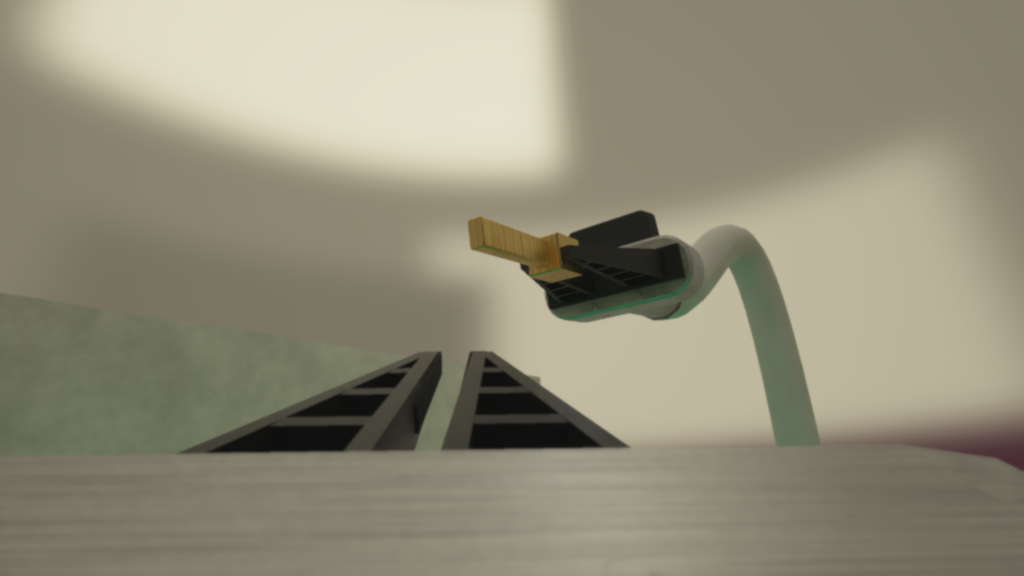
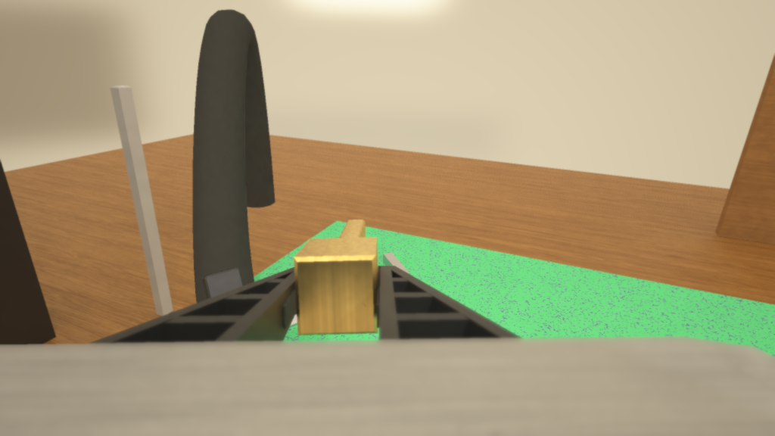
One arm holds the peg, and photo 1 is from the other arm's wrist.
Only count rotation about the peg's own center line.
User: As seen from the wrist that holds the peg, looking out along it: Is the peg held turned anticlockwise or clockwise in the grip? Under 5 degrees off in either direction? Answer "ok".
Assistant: ok
